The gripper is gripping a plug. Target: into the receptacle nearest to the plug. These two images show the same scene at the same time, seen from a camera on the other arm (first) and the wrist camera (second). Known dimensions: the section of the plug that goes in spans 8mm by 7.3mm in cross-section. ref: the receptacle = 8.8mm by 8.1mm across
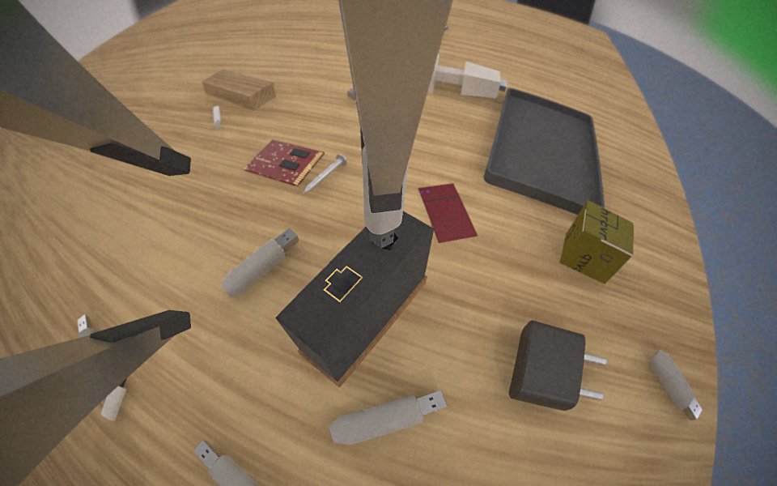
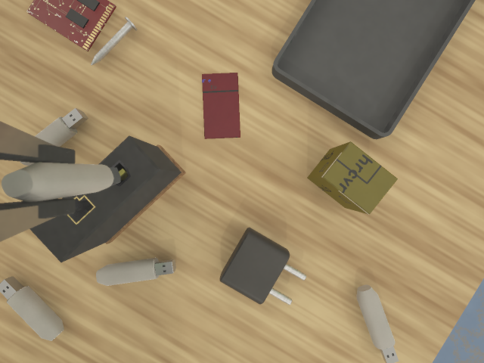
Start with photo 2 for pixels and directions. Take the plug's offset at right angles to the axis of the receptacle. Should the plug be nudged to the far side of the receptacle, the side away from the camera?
No
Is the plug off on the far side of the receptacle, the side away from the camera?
Yes
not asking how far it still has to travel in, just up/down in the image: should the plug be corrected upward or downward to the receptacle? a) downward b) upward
b
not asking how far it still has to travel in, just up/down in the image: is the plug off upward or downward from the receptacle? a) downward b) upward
a
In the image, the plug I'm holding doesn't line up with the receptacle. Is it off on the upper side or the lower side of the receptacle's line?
lower
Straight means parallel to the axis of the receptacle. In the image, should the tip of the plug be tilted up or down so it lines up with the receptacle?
down
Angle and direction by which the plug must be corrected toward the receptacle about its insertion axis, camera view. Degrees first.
21° counterclockwise
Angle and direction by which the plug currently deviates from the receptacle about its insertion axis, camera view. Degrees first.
21° clockwise
